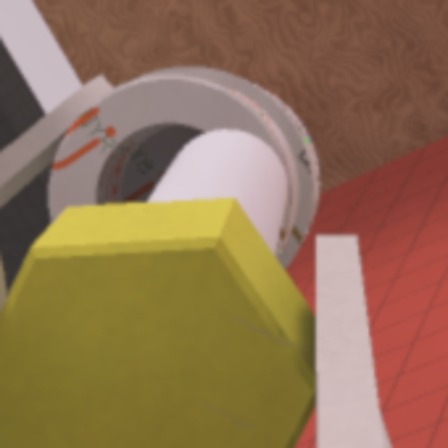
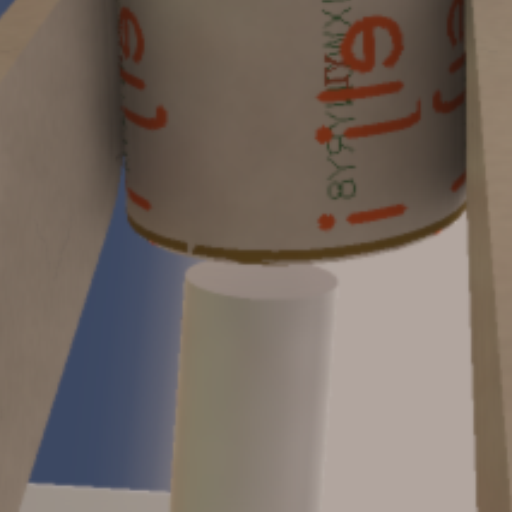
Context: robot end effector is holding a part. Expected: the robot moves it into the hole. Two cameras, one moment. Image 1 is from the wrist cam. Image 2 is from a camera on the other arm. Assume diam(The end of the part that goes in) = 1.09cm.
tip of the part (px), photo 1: [227, 189]
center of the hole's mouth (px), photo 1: [169, 197]
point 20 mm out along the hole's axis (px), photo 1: [146, 204]
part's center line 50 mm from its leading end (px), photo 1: [175, 311]
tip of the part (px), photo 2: [262, 277]
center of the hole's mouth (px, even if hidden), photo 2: [299, 208]
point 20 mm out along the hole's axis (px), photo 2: [308, 484]
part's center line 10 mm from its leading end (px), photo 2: [252, 414]
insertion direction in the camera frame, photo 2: [-0.02, -0.99, -0.16]
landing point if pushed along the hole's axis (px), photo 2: [258, 187]
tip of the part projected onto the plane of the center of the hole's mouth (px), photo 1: [232, 187]
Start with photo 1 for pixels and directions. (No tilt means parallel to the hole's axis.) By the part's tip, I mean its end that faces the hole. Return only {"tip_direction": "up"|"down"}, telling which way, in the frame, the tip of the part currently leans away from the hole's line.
{"tip_direction": "up"}
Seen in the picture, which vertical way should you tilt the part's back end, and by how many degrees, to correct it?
Up, 8°
